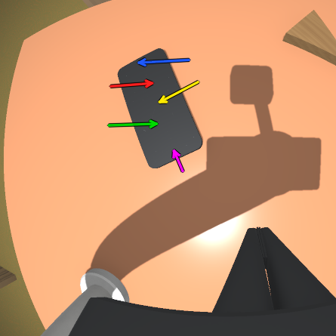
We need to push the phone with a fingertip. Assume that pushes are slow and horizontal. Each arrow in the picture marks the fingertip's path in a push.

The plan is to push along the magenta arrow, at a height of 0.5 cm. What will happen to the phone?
It slides along with almost no turn.
